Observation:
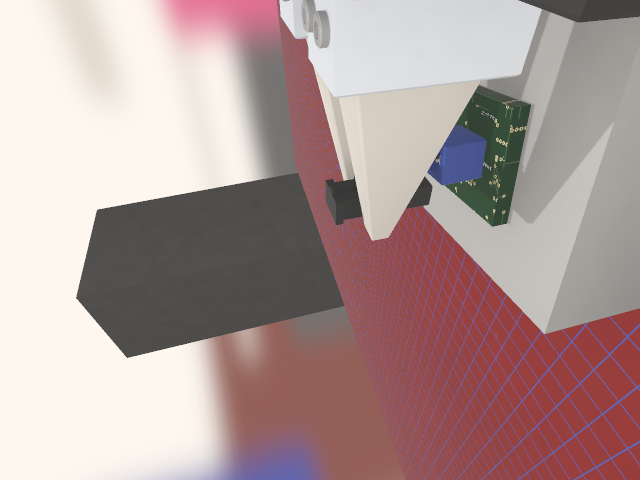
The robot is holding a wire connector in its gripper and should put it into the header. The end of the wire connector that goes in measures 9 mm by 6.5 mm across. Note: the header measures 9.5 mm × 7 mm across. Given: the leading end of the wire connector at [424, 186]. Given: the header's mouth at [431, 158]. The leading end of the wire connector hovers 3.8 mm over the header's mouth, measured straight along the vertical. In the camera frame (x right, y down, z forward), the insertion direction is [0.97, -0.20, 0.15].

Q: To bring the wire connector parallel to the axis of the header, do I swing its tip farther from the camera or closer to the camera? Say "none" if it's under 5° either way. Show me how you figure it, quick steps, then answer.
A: If it were straight, the wire connector would be seen about 66° from end-on
It's seen about 65° from end-on
Its back end leans 66 - 65 = 1° closer to the camera, so its tip points farther from the camera
Final answer: none
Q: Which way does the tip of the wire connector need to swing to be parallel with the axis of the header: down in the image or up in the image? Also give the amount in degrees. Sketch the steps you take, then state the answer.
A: Tip at [424, 186]
20 mm back along its center line: [354, 198]
If it were straight, that would be at [354, 200]
The difference has a component of 2.1 px up in the image
At about 3.78 px/mm, that's 2.1 / 3.78 = 0.6 mm
Its back end leans asin(0.6 / 20) = 2° that way, so its tip points down in the image
Final answer: Up, 2°
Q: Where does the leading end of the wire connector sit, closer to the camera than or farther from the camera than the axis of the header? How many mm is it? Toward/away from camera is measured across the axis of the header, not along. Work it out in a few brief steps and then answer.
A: Tip at [424, 186], header at [431, 158]
Gap along the axis ≈ 3.8 mm
Pushed straight in, it lands at [437, 183]
Its miss has a component of 1.5 px closer to the camera
Scale that way ≈ 1.64 px/mm
Offset = 1.5 / 1.64 = 0.9 mm
Final answer: Closer, 0.9 mm
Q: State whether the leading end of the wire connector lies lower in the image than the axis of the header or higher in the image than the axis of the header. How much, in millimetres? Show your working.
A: Tip at [424, 186], header at [431, 158]
Gap along the axis ≈ 3.8 mm
Pushed straight in, it lands at [437, 183]
Its miss has a component of 26.2 px down in the image
Scale that way ≈ 3.66 px/mm
Offset = 26.2 / 3.66 = 7.2 mm
Final answer: Lower, 7.2 mm
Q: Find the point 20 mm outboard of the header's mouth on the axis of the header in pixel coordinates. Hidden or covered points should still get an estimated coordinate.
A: [362, 171]
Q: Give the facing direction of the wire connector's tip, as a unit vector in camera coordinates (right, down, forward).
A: [0.97, -0.18, 0.17]
